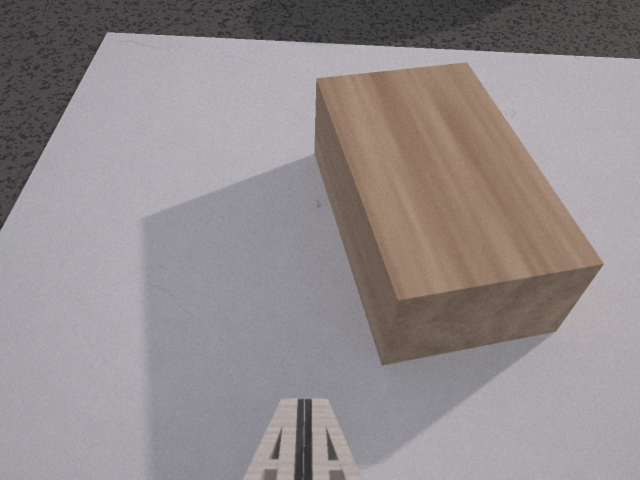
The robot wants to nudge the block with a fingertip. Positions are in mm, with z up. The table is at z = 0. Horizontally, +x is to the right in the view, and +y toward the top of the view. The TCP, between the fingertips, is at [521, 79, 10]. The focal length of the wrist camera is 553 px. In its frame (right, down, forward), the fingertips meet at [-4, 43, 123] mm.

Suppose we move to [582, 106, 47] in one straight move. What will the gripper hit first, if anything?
Nothing

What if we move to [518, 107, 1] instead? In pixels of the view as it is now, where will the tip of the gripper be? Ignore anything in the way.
[295, 340]

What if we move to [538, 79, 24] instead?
[387, 408]
